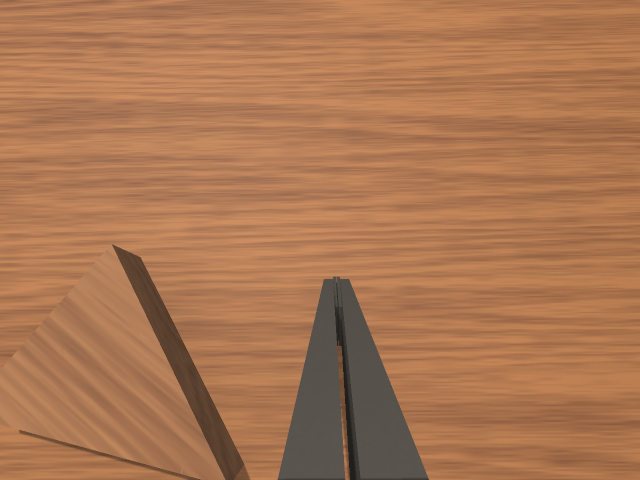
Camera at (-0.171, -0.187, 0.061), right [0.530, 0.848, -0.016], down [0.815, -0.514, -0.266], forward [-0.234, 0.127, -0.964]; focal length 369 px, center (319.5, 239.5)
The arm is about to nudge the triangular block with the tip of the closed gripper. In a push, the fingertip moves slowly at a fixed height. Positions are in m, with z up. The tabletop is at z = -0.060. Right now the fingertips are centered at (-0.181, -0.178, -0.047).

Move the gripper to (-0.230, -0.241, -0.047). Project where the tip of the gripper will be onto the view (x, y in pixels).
(72, 269)

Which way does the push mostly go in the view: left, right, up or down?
left

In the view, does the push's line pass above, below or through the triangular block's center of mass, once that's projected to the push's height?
Above it

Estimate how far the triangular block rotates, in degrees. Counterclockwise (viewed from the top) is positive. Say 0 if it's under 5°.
37

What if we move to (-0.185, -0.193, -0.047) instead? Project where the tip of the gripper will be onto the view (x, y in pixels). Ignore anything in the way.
(284, 312)

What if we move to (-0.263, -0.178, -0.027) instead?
(187, 50)
